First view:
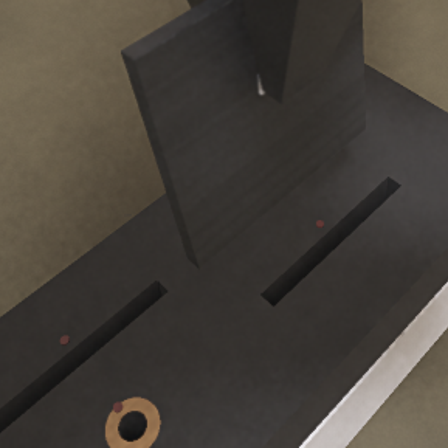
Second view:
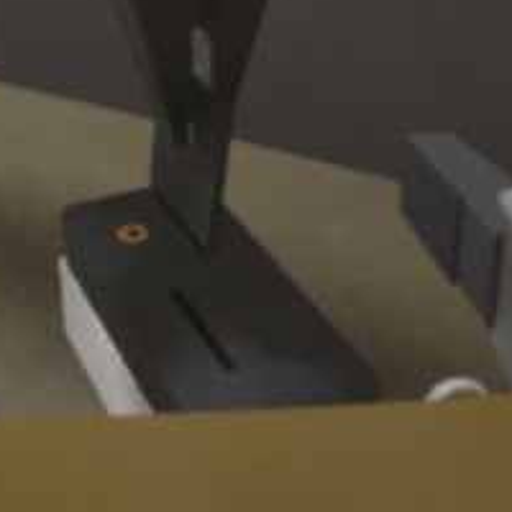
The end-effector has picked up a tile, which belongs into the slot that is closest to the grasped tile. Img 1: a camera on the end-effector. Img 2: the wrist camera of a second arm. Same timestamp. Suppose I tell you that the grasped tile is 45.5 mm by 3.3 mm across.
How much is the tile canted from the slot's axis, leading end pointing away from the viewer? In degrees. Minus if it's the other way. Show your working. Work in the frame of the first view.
Leading end at (283, 189)
20 mm back along its center line: (272, 113)
If it were straight, that would be at (280, 120)
The difference has a component of 6.5 px away from the viewer
At about 4.26 px/mm, that's 6.5 / 4.26 = 1.5 mm
Its rear end leans asin(1.5 / 20) = 4° that way, so its leading end points toward the viewer
Answer: -4

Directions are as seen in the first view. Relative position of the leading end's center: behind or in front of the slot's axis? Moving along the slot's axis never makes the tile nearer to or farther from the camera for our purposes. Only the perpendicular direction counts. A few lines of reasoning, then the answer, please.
The first view: leading end at (283, 189), slot at (335, 236)
The second view: leading end at (180, 214), slot at (201, 327)
Let g be the gap along the axis, d the offset away from the first view's camera, and s the offset to the right in the first view
s ≈ -11.1 mm
In the first view it looks 8.1 mm out along the axis: 0.54 g + 0.84 d + 0.05 s = 8.1
In the second view it looks 36.3 mm out along the axis: 0.77 g - 0.24 d - 0.59 s = 36.3
Solving: g = 34.9 mm, d = -12.1 mm
Answer: In front
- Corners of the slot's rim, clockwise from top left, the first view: (260, 294), (388, 176), (401, 185), (273, 307)
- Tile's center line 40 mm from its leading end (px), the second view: (193, 101)
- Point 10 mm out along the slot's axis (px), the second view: (201, 303)
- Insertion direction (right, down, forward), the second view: [0.03, 0.86, 0.52]
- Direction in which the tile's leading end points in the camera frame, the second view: [-0.07, 0.87, 0.48]
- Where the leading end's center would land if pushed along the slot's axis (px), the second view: (181, 299)
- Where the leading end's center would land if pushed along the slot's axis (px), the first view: (287, 280)

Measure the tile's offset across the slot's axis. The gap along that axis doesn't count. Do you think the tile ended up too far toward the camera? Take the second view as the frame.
No

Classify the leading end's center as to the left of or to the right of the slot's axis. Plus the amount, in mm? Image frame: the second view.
Left, 6.6 mm

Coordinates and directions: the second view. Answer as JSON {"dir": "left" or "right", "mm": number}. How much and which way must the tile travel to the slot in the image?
{"dir": "right", "mm": 6.6}
